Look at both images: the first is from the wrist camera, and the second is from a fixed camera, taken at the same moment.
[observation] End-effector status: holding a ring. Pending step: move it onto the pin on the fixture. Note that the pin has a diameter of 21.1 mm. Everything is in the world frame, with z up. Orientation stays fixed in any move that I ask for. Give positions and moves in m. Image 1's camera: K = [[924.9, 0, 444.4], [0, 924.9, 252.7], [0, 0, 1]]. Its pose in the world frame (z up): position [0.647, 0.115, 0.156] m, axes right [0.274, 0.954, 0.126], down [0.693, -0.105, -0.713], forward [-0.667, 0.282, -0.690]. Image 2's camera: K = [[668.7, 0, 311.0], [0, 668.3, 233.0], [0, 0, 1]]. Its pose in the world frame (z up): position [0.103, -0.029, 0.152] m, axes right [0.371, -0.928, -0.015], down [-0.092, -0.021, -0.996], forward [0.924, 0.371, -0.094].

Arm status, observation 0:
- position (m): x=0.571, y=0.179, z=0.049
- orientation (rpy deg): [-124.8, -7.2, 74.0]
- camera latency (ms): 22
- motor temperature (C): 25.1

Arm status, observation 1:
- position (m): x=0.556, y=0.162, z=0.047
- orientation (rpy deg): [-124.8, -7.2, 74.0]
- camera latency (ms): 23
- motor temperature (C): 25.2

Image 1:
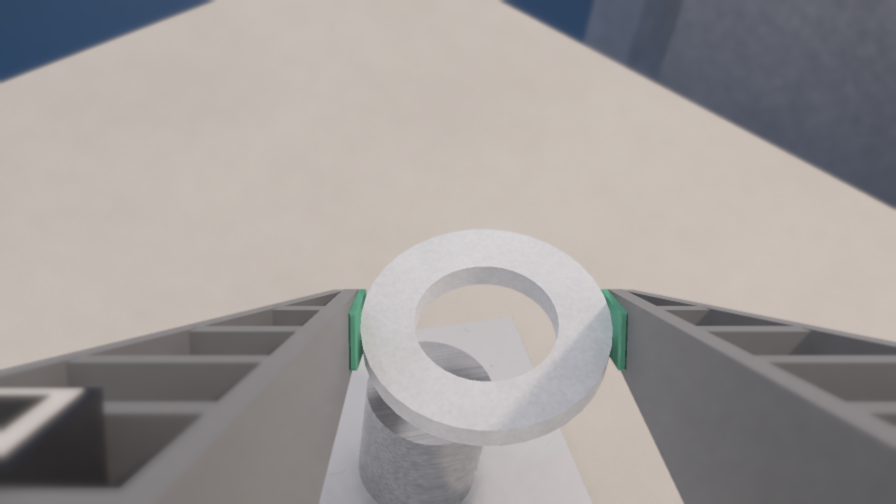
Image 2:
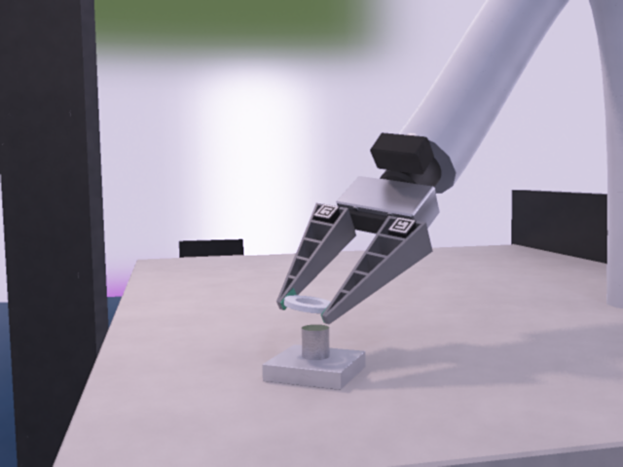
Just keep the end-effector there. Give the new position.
x=0.556, y=0.162, z=0.047
